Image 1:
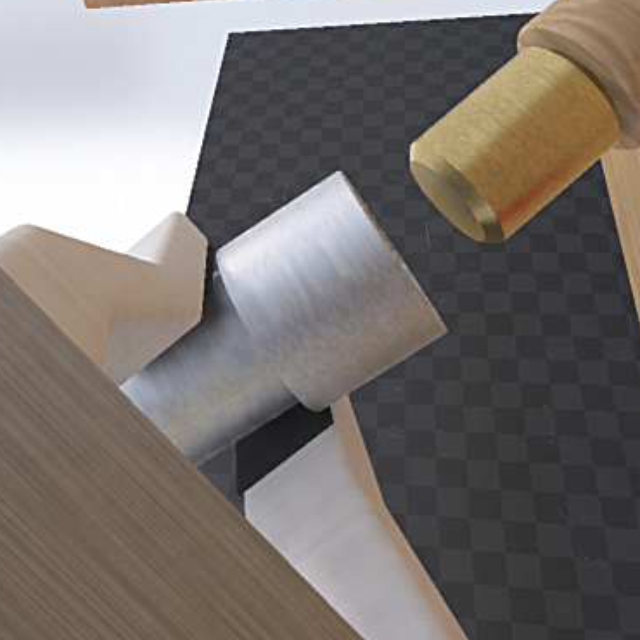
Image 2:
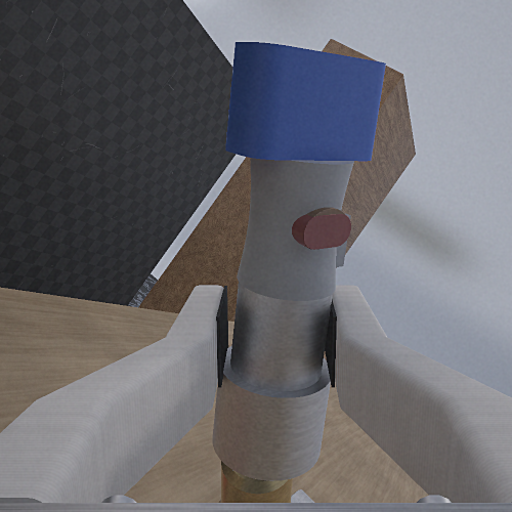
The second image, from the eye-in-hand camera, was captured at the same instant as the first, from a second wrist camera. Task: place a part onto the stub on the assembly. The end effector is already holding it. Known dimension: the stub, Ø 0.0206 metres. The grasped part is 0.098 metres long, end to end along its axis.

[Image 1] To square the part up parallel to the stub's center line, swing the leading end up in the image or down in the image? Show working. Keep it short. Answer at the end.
Leading end at (393, 248)
30 mm back along its center line: (227, 354)
If it were straight, that would be at (238, 381)
The difference has a component of 28.1 px up in the image
At about 6.81 px/mm, that's 28.1 / 6.81 = 4.1 mm
Its tail end leans asin(4.1 / 30) = 8° that way, so its leading end points down in the image
=> Up

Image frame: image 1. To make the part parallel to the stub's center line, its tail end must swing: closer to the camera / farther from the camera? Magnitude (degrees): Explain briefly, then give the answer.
If it were straight, the part would be seen about 81° from end-on
It's seen about 91° from end-on
Its tail end leans 91 - 81 = 10° farther from the camera, so its leading end points closer to the camera
=> 10° closer

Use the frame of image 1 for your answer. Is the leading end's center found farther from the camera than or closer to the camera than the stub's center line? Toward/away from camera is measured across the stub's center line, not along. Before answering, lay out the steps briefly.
Image 1: leading end at (393, 248), stub at (446, 201)
Image 2: leading end at (266, 441), stub at (257, 455)
Let g be the gap along the axis, d the offset away from image 1's camera, and s the offset downward in image 1
s ≈ 0.3 mm
In image 1 it looks 10.5 mm out along the axis: 0.97 g + 0.23 d = 10.5
In image 2 it looks 3.3 mm out along the axis: 0.64 g + 0.72 d - 0.28 s = 3.3
Solving: g = 12.3 mm, d = -6.2 mm
=> Closer
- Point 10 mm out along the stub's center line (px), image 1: (398, 242)
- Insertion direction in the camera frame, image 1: [0.77, -0.64, 0.08]
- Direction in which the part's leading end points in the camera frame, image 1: [0.82, -0.55, -0.12]
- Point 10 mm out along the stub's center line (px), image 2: (259, 429)
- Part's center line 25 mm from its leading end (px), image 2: (277, 355)
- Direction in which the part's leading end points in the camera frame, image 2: [-0.11, 0.97, 0.22]
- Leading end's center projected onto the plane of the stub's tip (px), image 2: (264, 474)
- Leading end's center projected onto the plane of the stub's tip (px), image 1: (455, 195)

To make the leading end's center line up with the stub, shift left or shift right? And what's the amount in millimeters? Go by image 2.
2.1 mm left

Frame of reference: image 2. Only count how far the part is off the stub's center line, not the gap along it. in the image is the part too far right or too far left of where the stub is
too far right
